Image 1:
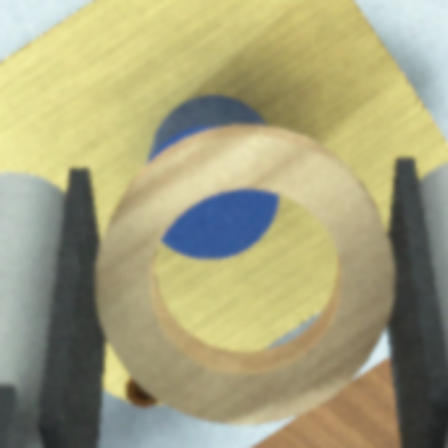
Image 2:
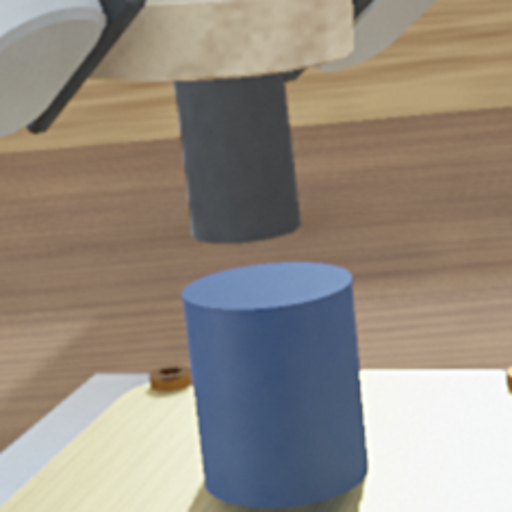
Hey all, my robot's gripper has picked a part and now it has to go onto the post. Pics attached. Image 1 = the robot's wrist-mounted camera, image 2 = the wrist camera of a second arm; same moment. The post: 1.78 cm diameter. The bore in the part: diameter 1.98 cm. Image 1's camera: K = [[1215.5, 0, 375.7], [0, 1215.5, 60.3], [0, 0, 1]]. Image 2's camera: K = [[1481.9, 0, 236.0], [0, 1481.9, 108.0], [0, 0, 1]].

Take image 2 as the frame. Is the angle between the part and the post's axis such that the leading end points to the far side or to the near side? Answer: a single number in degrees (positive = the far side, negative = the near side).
2
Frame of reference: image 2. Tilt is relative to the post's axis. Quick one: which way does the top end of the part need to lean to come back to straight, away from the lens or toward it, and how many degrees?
Away from the lens, 2°
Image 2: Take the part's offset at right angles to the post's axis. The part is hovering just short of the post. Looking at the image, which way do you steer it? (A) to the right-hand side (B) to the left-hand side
A
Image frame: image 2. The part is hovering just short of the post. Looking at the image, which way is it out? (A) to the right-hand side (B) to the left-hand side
B
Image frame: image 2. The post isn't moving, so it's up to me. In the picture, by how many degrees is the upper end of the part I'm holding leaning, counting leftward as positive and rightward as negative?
-3°
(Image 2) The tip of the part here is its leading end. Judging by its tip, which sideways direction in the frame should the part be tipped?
Right
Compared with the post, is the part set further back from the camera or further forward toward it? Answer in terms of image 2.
Further forward
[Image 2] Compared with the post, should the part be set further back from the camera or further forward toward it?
Further back
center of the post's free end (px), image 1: (210,193)
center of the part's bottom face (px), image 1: (247,263)
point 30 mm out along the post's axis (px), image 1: (204,271)
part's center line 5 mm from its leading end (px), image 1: (246,277)
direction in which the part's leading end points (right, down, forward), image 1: [-0.09, -0.11, 0.99]
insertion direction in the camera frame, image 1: [-0.11, -0.16, 0.98]
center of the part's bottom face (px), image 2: (200,58)
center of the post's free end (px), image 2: (266,284)
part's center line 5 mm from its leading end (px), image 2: (197,9)
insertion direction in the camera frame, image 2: [0.10, 0.99, 0.13]
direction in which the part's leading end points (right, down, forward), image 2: [0.06, 0.99, 0.16]
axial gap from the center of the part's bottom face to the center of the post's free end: 0.0245 m
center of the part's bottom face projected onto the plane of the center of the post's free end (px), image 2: (226,293)
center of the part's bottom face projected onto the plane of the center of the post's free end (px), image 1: (246,201)
